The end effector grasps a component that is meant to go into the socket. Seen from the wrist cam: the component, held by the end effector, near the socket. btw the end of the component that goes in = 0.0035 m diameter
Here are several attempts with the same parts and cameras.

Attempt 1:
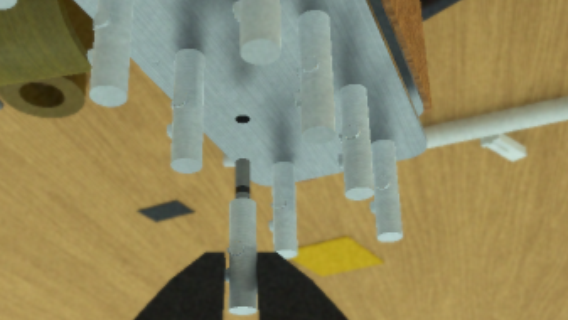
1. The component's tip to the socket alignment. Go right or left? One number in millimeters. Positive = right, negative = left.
0.0
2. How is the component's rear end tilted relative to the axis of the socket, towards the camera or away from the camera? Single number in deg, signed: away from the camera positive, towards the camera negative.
0
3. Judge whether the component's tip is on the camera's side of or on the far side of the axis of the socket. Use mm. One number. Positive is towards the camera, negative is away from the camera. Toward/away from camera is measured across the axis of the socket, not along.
0.0
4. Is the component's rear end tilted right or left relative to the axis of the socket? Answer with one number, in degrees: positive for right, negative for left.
0
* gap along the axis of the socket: 11.7 mm

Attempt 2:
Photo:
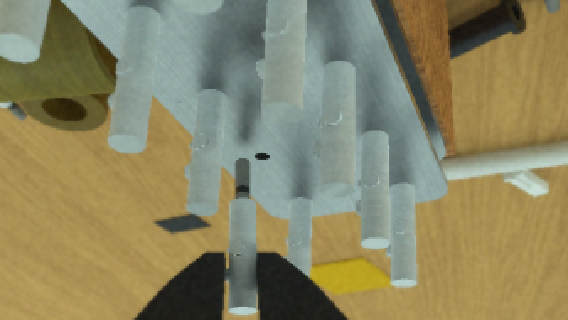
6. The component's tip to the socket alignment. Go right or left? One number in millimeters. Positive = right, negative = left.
4.6
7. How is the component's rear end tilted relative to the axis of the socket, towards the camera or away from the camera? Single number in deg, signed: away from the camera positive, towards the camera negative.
0
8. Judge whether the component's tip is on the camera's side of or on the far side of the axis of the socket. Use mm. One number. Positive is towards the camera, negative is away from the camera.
2.2
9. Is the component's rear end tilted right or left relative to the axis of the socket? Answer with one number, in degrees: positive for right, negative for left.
4
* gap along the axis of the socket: 2.9 mm

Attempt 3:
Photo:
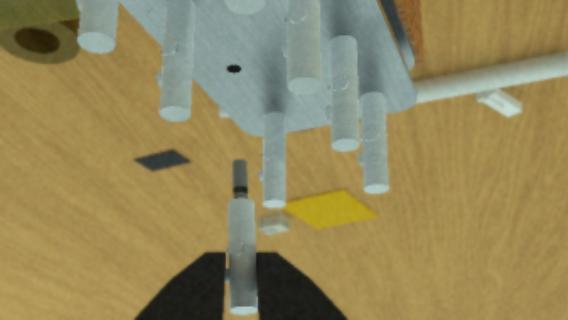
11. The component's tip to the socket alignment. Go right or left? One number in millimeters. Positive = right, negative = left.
-1.9
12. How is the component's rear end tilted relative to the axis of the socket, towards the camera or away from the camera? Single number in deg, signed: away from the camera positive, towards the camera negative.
-5
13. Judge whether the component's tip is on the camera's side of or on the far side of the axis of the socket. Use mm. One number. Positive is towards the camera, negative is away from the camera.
-2.0
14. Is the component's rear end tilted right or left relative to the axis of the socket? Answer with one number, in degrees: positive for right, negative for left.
2
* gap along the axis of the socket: 24.3 mm

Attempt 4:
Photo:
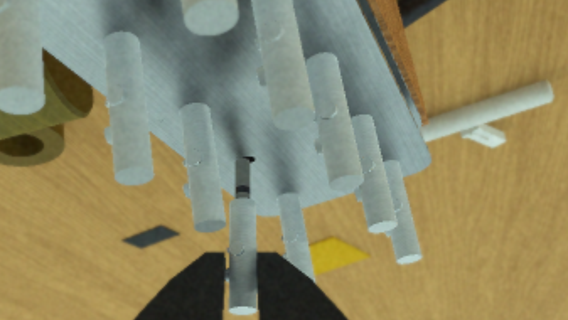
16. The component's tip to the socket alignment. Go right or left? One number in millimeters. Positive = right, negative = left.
1.2
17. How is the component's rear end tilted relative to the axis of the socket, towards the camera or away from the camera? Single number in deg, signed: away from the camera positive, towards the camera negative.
-1
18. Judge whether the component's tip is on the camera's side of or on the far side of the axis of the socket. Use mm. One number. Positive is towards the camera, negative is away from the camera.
0.4
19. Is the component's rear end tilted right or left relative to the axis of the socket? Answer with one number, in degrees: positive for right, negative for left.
-8
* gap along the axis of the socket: 0.4 mm

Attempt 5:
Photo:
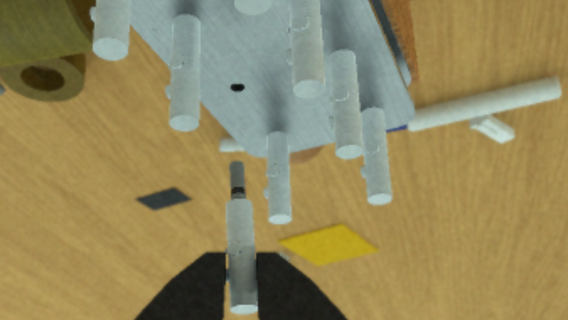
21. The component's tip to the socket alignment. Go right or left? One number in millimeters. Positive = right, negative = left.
0.5
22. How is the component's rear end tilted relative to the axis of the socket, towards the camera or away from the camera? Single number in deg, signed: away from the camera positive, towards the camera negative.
-2
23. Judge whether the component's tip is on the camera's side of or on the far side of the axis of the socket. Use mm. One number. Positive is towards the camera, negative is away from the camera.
2.0
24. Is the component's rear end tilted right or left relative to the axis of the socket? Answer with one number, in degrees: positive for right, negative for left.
2
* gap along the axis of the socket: 23.4 mm

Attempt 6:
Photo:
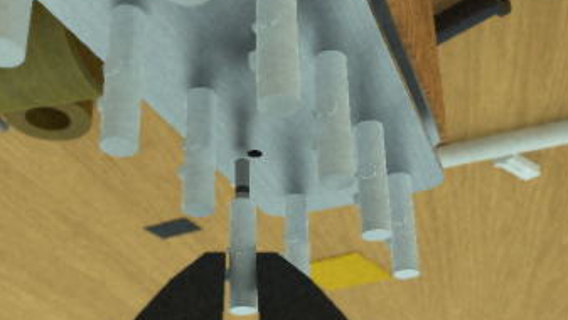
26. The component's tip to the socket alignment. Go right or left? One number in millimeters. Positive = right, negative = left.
3.0
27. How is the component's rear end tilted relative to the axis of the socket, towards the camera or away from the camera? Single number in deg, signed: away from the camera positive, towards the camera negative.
0
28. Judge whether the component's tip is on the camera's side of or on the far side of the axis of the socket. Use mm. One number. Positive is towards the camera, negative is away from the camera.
-0.9
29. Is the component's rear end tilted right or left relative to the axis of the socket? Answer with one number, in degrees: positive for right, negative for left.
0
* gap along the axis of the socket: 1.6 mm

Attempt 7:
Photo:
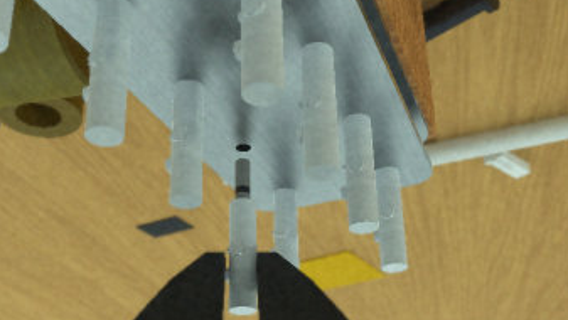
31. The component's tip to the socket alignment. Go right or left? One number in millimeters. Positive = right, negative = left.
0.1
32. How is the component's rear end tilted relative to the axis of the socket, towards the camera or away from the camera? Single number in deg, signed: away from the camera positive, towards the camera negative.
0
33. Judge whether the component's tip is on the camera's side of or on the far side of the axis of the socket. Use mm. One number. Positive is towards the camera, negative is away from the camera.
-1.3
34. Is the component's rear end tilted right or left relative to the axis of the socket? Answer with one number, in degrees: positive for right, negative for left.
0
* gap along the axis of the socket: 3.0 mm

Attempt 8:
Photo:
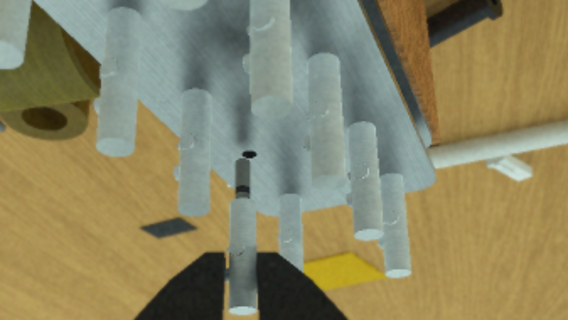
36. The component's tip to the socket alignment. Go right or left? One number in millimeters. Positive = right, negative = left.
1.6
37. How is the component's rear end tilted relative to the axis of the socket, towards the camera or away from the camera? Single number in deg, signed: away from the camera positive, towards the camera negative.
0
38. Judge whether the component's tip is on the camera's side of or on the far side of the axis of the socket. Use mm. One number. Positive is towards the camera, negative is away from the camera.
1.1
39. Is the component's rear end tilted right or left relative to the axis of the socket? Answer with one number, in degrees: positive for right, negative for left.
0
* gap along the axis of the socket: 2.6 mm
